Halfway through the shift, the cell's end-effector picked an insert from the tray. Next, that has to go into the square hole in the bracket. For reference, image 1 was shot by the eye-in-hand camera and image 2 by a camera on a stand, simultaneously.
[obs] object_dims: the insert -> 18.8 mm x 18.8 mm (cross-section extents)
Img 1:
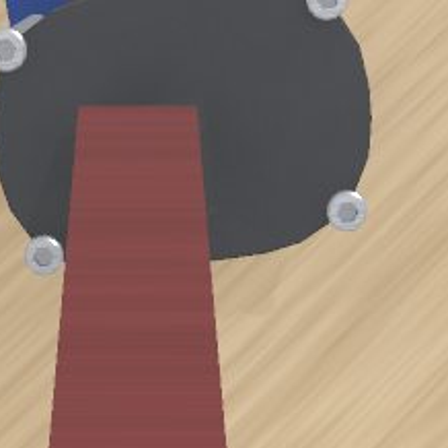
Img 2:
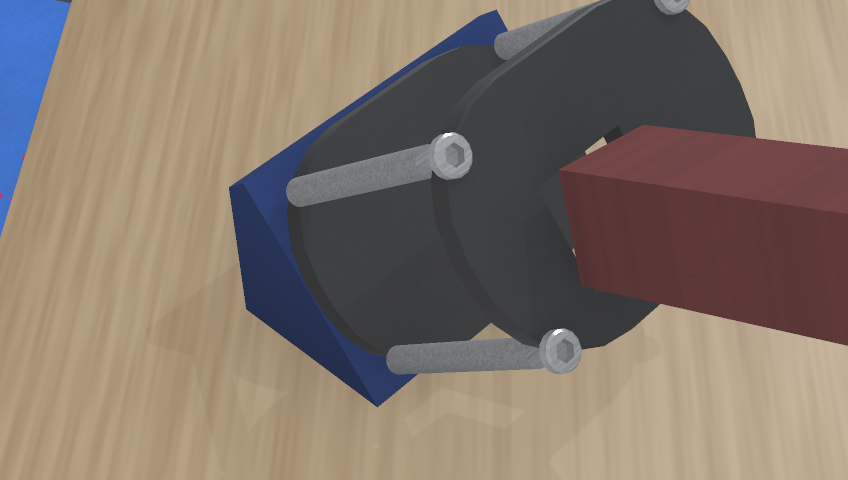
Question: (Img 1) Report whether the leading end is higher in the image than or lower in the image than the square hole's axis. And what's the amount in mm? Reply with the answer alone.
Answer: 1.2 mm higher

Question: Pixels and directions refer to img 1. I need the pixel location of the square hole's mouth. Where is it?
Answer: (153, 164)

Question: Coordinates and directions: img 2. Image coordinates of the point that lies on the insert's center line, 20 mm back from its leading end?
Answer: (716, 222)

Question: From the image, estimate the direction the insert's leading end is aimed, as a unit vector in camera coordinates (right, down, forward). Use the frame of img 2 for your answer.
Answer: [-0.65, -0.14, 0.75]

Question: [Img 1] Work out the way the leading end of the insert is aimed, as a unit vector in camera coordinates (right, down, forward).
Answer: [0.00, -0.63, 0.78]

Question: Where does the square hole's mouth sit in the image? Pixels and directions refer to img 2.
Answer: (607, 209)

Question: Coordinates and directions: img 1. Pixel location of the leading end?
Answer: (137, 161)

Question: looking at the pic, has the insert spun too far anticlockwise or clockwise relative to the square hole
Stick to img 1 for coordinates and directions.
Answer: clockwise

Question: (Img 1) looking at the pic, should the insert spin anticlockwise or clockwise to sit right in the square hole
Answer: anticlockwise

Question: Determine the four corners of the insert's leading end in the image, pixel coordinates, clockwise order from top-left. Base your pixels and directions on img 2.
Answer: (558, 169), (643, 124), (663, 237), (581, 286)

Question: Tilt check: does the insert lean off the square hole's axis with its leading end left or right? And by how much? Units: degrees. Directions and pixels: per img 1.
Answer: 2 degrees left

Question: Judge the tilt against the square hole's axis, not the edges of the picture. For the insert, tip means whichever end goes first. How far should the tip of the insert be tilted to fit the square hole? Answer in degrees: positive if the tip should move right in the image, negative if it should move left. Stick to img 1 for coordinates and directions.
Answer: +2°

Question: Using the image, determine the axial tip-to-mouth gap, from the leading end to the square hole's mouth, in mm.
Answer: 4.7

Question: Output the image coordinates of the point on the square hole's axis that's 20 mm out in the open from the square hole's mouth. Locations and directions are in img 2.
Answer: (695, 194)

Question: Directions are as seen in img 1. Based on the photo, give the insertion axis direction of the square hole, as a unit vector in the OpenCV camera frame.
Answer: [0.04, -0.40, 0.91]

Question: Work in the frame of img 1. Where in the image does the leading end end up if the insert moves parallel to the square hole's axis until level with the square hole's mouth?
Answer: (138, 156)

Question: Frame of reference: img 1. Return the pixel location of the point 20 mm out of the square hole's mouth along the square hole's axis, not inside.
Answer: (150, 186)

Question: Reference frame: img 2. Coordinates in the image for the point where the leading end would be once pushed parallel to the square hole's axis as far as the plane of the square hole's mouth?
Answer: (593, 208)

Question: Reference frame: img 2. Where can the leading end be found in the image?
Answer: (612, 204)

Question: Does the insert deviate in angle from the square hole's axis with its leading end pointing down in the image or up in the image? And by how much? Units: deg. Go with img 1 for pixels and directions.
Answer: 15 degrees up

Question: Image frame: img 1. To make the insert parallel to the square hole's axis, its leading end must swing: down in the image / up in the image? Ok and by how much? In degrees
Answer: 15 degrees down

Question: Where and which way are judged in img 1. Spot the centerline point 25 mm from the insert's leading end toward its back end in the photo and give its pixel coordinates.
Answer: (137, 234)

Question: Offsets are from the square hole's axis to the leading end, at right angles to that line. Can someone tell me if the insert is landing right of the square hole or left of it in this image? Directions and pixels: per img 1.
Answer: It's landing left of it.

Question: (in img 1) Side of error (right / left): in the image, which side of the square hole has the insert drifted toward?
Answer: Left
